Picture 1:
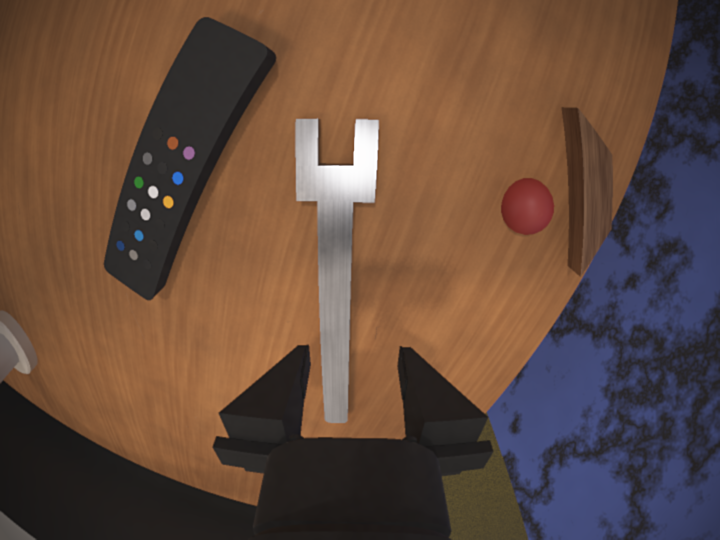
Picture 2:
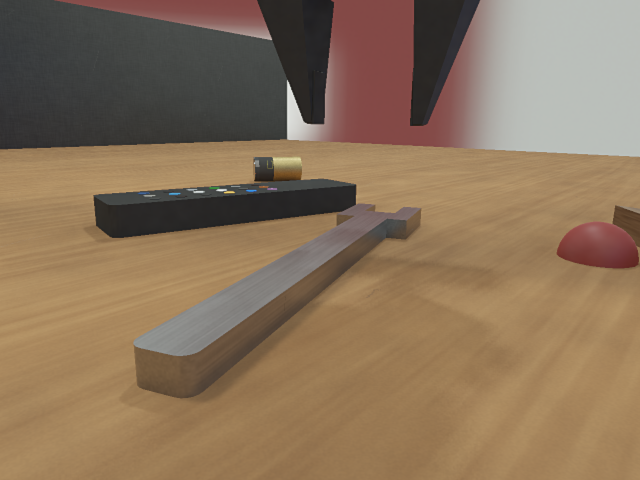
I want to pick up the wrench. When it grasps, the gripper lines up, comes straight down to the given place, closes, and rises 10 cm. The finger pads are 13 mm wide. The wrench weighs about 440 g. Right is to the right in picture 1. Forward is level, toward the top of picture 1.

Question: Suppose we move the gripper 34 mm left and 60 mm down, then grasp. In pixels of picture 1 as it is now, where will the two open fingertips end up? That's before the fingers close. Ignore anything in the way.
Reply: (269, 291) and (334, 292)

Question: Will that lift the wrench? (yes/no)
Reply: no

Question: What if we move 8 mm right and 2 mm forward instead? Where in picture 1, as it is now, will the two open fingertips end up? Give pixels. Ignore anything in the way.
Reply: (325, 351) and (414, 352)

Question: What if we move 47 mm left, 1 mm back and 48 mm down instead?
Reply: (246, 301) and (312, 303)

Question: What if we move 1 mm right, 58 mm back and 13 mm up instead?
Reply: (319, 443) and (394, 444)
